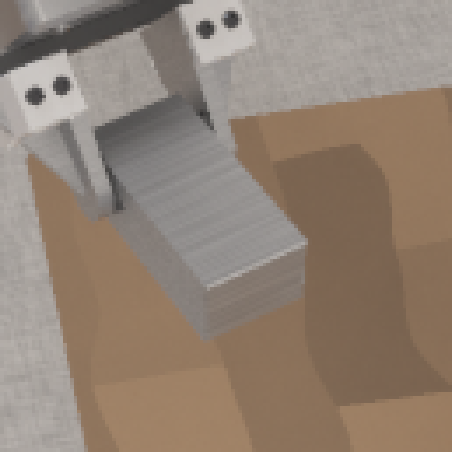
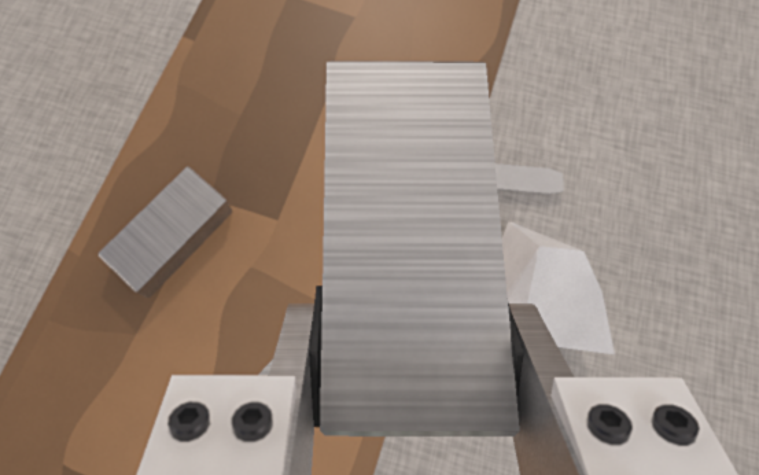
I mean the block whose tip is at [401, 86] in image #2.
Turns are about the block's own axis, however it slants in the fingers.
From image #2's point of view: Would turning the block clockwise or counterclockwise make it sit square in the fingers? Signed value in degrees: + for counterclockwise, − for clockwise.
2
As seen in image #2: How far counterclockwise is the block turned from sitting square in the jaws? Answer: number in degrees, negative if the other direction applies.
-2
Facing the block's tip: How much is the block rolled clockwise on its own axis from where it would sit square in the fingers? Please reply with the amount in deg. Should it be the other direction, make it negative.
-2
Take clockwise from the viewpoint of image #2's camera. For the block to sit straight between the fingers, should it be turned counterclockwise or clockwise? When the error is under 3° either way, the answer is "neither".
neither
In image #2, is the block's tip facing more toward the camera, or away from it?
Away
